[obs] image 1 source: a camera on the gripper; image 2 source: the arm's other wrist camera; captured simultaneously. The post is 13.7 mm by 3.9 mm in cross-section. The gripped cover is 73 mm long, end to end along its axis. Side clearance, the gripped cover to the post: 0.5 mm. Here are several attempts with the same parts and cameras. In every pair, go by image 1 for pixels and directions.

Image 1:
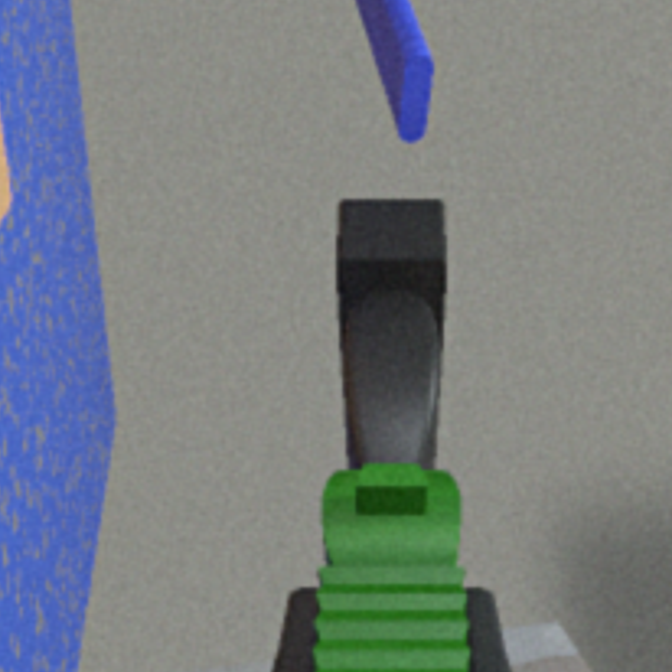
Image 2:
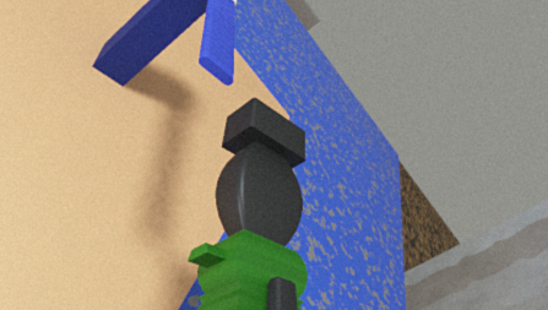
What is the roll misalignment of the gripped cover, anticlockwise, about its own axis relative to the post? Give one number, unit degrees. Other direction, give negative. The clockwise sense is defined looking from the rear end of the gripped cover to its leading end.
5
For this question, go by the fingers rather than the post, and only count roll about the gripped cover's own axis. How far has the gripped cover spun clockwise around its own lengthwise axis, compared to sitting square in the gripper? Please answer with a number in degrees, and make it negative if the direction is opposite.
0
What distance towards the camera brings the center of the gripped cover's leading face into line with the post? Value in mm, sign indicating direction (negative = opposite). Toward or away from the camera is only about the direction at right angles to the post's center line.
24
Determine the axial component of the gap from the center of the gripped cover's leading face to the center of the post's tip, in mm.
4 mm

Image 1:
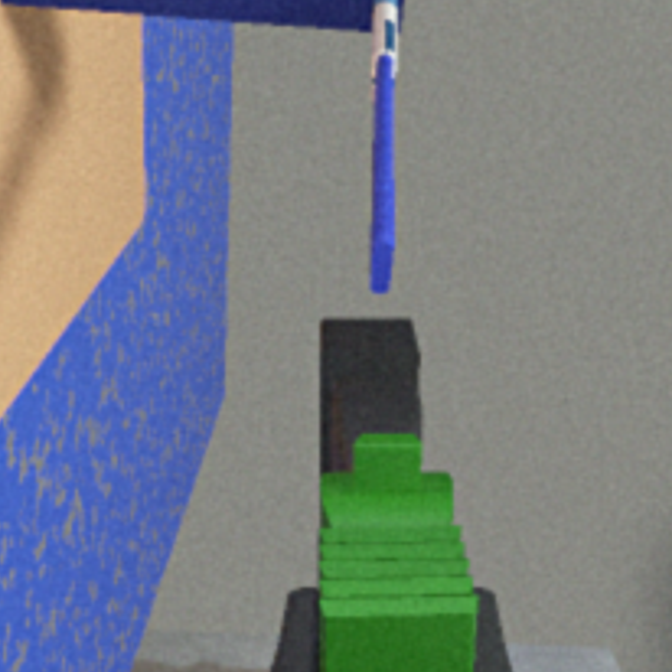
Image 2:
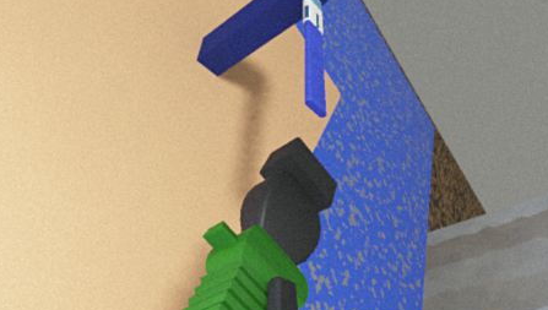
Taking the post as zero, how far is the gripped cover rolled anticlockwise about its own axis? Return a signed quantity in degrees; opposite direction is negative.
3
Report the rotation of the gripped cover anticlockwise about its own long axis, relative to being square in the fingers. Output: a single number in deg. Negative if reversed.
-1
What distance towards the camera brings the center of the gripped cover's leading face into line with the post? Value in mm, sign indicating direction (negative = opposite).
-5
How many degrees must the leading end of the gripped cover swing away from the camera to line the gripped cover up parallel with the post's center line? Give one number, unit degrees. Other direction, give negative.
-25
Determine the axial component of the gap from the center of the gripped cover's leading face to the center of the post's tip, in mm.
34 mm

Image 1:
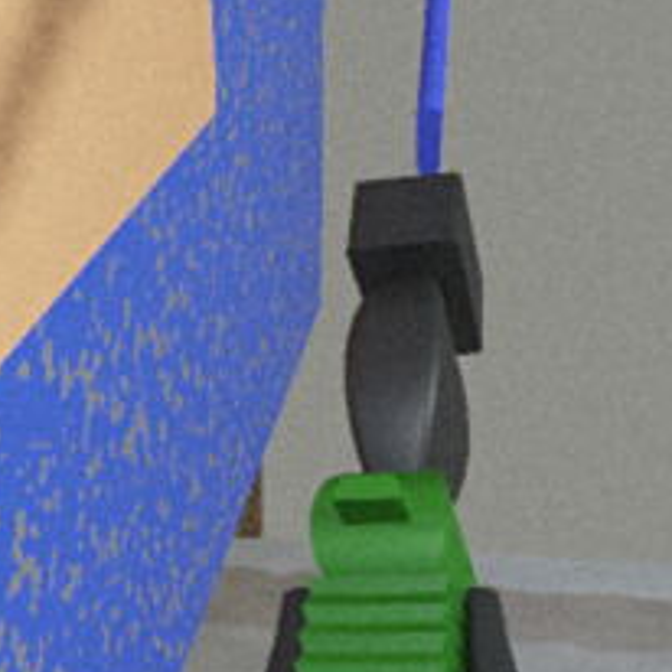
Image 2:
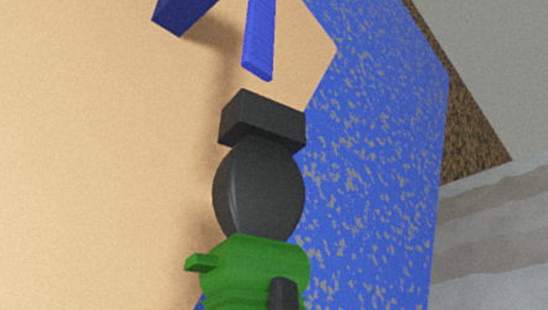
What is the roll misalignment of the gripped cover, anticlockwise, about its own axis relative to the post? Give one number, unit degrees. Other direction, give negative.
11
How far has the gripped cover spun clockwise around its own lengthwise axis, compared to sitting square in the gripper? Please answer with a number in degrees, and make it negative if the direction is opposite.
-12
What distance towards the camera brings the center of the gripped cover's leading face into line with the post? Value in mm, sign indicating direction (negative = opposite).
4
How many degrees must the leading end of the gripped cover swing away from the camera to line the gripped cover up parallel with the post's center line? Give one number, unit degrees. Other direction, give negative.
0
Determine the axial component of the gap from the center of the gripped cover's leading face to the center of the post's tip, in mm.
15 mm

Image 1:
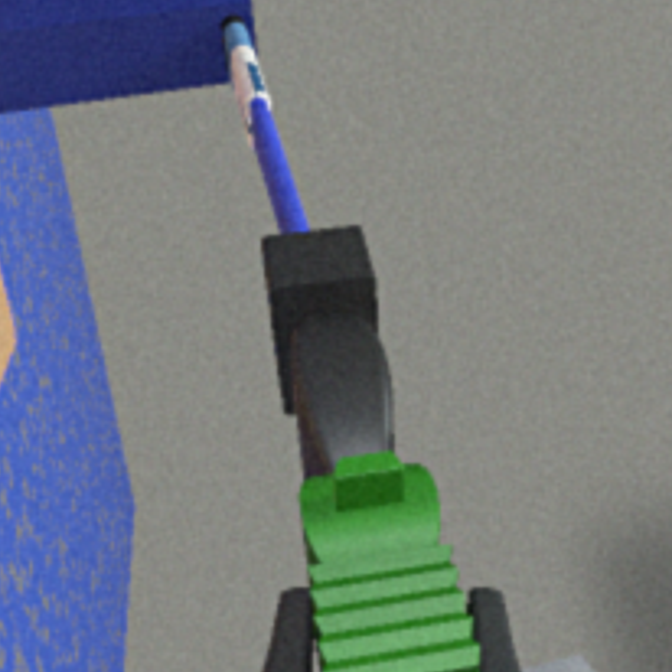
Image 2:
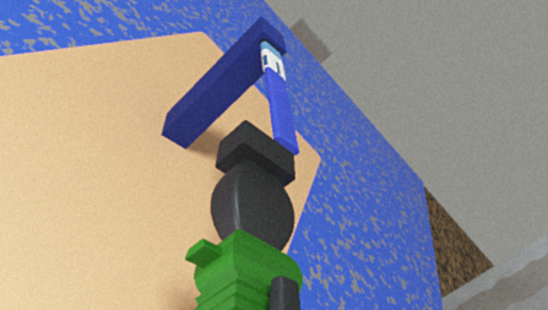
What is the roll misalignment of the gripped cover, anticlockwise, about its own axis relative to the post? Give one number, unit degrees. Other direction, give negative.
0
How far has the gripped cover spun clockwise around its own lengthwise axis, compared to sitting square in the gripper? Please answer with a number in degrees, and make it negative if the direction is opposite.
-1
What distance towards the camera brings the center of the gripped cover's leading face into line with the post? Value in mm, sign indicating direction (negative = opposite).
-15
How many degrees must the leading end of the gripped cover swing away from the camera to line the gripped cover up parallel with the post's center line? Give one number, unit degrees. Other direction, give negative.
-3
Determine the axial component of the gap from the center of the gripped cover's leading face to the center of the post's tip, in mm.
11 mm
